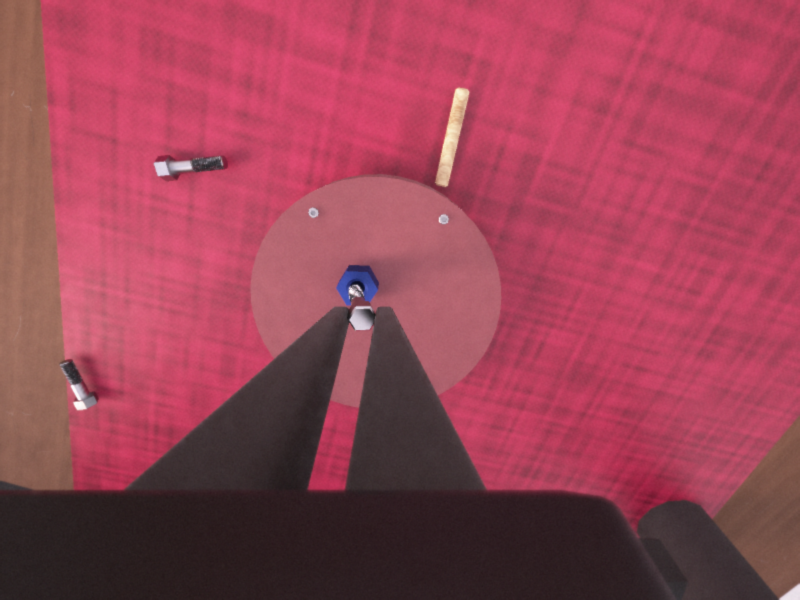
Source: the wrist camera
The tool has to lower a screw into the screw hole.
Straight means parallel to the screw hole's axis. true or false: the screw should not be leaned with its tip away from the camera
true

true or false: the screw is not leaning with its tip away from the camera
false

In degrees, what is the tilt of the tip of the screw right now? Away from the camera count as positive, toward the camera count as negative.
+4.1°

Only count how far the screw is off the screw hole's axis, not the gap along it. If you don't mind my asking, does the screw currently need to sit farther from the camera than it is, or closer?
farther

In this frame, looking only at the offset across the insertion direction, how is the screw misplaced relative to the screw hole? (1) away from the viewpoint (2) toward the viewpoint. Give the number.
2

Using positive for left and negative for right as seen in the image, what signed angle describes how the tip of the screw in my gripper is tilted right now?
11.0°
